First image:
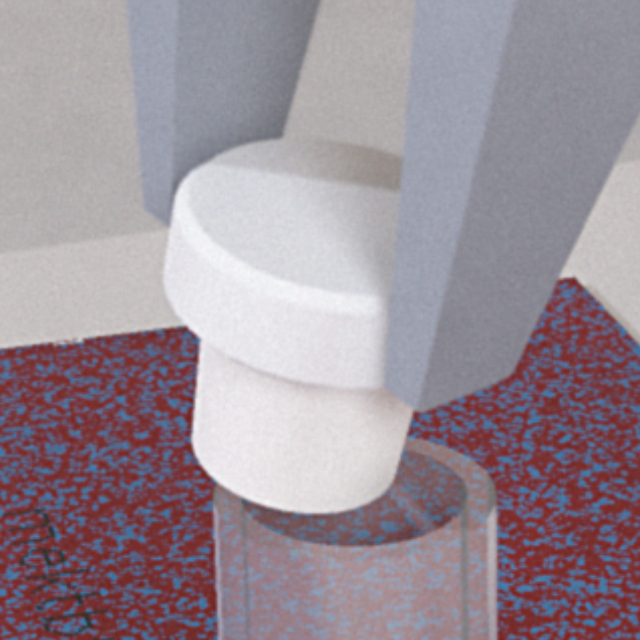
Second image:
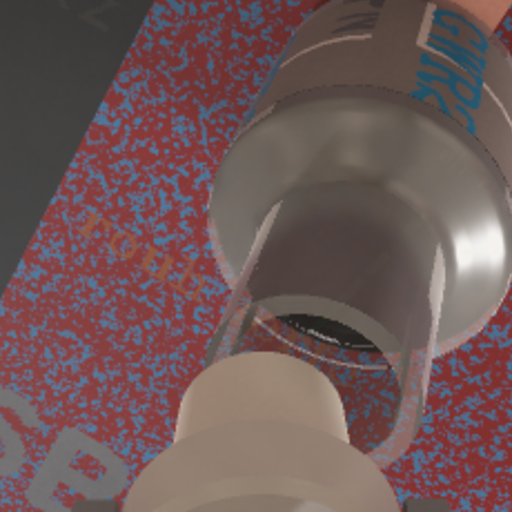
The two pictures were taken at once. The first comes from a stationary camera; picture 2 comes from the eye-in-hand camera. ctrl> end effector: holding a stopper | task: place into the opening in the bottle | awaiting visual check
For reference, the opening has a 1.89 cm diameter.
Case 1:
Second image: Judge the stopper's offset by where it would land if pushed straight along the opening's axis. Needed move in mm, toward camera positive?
3.4 mm
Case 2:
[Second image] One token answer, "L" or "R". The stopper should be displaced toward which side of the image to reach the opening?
R
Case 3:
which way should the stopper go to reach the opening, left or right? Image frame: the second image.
right
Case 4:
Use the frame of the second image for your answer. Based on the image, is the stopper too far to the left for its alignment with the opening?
Yes
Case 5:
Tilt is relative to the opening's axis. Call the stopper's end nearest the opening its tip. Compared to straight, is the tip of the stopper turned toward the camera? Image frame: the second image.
No
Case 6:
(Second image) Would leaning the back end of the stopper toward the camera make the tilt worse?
Yes
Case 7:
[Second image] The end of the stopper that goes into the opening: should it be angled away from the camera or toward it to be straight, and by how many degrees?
Toward the camera, 5°
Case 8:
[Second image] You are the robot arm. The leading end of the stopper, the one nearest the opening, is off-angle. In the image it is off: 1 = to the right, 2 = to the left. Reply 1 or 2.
2
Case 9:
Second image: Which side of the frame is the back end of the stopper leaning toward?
Right
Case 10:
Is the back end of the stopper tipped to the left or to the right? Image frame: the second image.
right
